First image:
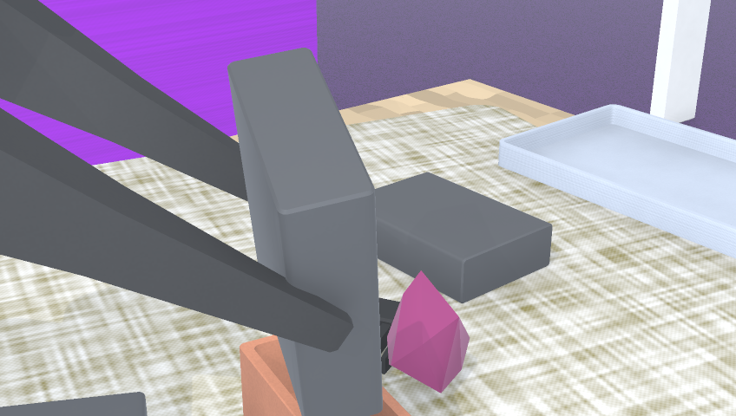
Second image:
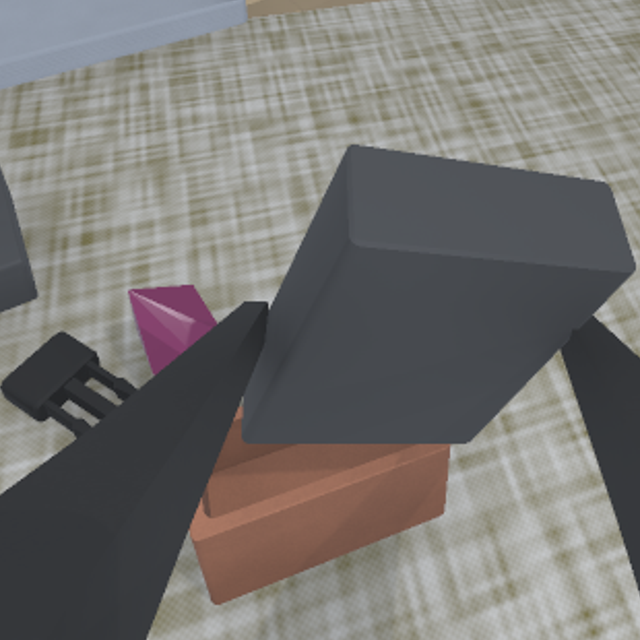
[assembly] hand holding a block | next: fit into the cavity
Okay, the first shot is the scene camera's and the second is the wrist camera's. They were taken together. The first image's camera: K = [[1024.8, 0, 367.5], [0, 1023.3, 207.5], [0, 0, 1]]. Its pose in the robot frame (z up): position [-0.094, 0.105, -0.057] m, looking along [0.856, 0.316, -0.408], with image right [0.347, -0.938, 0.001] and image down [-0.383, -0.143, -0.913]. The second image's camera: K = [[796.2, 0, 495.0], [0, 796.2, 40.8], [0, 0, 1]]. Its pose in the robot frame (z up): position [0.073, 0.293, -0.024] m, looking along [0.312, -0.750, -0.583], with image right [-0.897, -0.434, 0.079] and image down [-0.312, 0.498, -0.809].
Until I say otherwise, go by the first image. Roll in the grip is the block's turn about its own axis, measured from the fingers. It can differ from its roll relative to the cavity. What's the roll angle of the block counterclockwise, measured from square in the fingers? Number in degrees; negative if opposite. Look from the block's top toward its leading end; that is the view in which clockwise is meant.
+7

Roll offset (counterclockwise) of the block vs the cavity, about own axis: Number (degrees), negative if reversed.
-12

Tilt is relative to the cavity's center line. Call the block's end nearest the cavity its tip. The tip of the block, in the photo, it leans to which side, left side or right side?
right

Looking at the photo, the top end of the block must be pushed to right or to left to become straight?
right

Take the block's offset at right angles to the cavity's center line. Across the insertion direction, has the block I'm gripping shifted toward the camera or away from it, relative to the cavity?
It has shifted toward the camera.

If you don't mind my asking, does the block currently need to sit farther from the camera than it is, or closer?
farther

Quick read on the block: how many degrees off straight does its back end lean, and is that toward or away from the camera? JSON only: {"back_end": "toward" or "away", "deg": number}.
{"back_end": "toward", "deg": 20}

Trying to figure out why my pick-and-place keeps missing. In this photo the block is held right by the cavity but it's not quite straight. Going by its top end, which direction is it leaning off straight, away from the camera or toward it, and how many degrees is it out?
Toward the camera, 20°
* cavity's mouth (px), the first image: [323, 381]
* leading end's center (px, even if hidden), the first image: [318, 343]
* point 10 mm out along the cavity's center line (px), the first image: [322, 353]
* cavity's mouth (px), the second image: [316, 435]
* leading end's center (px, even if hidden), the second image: [361, 399]
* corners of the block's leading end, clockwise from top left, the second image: [248, 355], [459, 363], [470, 441], [243, 442]
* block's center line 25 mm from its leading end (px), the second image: [395, 351]
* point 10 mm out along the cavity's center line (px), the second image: [314, 415]
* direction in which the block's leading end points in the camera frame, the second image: [-0.41, 0.70, 0.59]
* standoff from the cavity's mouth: 21 mm
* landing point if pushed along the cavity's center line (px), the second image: [363, 443]
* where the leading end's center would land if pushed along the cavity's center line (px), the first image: [319, 405]

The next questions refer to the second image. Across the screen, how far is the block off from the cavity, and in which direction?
12 mm to the right

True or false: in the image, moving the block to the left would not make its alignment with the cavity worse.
True
